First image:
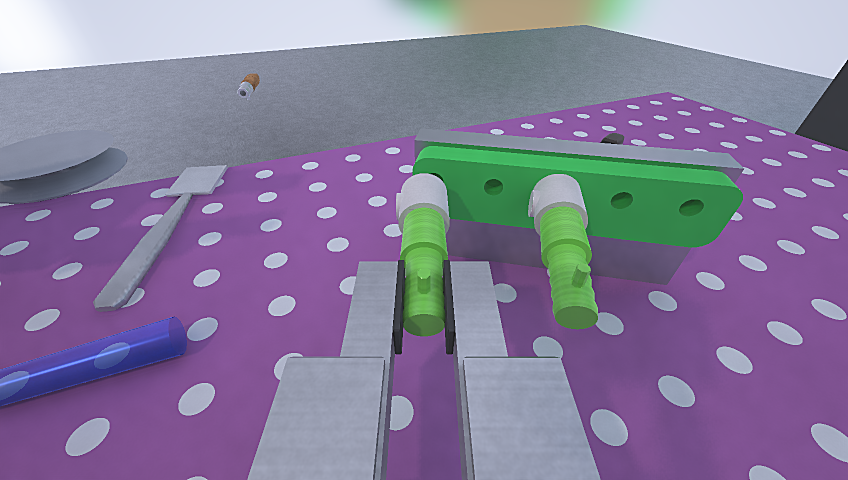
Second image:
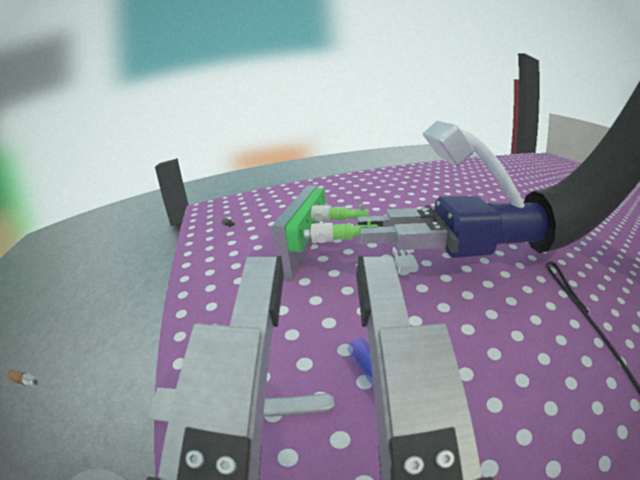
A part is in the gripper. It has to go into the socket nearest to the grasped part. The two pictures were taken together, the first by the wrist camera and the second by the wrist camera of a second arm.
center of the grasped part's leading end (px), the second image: (304, 233)
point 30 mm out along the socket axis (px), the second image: (328, 234)
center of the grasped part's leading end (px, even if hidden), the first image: (423, 184)
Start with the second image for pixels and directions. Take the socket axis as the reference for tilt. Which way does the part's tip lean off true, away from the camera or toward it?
Toward
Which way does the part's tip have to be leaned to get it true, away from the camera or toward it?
Away
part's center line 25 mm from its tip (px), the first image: (423, 218)
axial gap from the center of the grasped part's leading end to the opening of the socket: 6.0 mm
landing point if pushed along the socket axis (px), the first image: (426, 177)
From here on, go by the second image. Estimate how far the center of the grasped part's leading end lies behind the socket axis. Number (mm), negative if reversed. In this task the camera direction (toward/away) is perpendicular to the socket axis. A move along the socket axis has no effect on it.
-3.8
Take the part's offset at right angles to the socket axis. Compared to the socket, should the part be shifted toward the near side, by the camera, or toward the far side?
Toward the far side, 3.8 mm.
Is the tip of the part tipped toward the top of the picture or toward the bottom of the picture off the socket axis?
down
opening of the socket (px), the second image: (300, 233)
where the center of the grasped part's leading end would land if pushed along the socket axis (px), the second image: (299, 233)
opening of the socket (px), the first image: (434, 181)
